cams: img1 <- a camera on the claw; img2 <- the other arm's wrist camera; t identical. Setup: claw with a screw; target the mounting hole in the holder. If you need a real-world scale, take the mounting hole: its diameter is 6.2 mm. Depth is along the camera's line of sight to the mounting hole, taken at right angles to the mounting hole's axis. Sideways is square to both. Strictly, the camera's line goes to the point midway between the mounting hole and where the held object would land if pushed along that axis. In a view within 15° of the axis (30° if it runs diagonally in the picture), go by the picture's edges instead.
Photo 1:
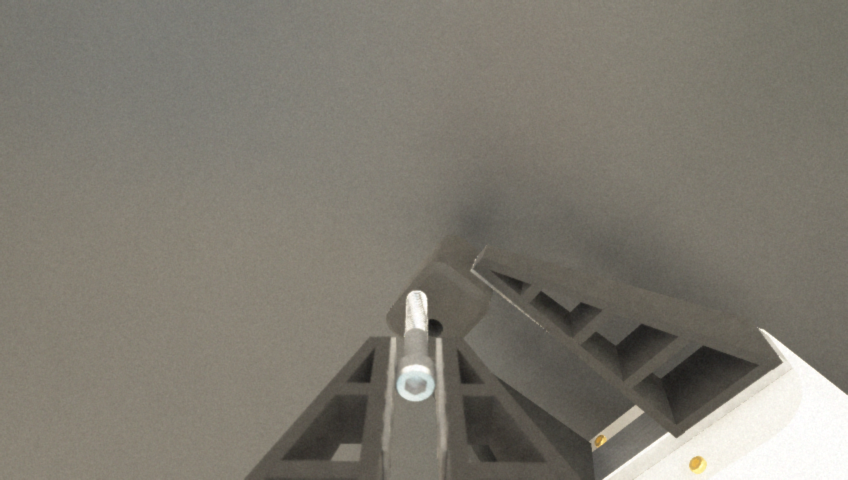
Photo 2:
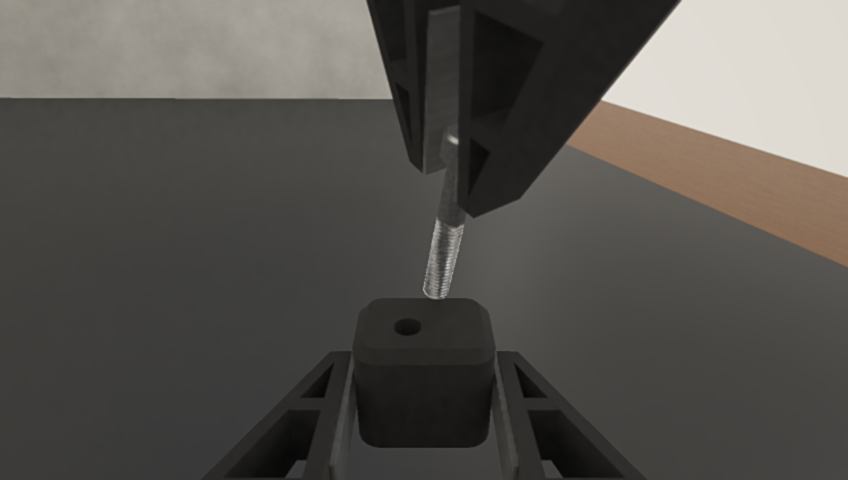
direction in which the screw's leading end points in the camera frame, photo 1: [-0.01, -0.35, 0.94]
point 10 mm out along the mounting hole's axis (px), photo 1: [425, 345]
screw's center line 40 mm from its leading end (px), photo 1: [415, 384]
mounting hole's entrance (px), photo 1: [433, 328]
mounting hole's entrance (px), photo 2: [407, 326]
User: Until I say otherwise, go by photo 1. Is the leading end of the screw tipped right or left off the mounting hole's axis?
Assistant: left
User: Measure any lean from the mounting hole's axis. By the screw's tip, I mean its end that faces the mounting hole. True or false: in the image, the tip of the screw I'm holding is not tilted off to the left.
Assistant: False
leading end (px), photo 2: [435, 291]
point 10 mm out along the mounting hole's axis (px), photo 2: [407, 287]
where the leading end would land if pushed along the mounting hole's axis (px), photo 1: [419, 294]
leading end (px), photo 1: [416, 299]
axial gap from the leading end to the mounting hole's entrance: 2.9 mm
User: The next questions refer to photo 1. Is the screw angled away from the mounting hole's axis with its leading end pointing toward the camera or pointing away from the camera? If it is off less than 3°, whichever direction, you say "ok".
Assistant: away
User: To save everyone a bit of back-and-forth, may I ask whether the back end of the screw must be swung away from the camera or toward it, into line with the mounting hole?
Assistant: Away
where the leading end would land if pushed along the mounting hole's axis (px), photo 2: [435, 301]
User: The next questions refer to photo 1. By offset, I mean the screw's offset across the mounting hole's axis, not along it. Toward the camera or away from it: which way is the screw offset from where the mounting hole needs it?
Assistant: Toward
